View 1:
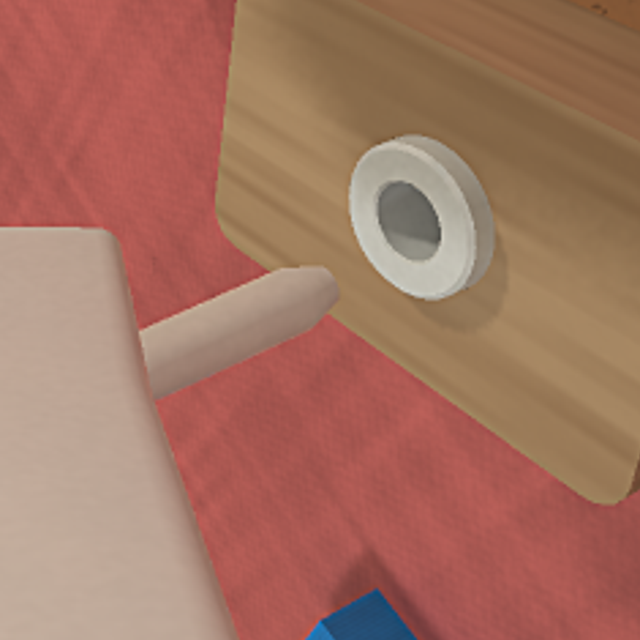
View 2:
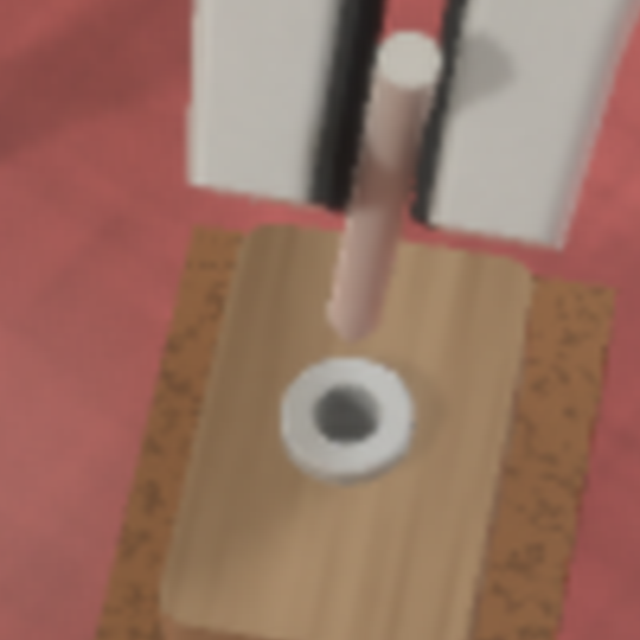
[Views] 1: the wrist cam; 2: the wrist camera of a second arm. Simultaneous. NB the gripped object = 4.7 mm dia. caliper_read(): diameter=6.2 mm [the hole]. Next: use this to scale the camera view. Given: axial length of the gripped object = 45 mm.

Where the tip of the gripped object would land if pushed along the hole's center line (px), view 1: [431, 239]
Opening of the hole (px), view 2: [347, 413]
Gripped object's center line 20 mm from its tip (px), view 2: [375, 219]
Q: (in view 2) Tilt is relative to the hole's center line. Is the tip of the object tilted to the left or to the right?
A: The tip is tilted to the left.
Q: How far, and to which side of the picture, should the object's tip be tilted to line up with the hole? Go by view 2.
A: 6° to the right
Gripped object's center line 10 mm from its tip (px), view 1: [208, 338]
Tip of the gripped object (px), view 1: [326, 284]
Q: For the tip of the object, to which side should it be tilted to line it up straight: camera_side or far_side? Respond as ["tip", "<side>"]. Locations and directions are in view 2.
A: ["tip", "camera_side"]
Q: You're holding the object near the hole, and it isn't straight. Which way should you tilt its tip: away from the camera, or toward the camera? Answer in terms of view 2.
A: toward
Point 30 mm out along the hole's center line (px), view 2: [344, 223]
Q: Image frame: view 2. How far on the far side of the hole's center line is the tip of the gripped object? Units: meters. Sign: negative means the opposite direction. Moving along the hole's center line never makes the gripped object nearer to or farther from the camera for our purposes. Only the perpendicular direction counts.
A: 0.0024
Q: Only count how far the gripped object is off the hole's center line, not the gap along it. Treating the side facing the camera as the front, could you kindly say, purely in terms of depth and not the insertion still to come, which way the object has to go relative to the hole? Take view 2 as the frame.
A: Toward the front
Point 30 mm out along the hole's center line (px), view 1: [81, 358]
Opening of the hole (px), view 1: [405, 222]
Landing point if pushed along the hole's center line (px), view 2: [353, 390]
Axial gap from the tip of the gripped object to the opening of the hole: 0.0105 m
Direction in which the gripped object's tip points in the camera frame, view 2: [-0.08, 0.25, 0.97]
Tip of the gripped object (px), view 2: [352, 327]
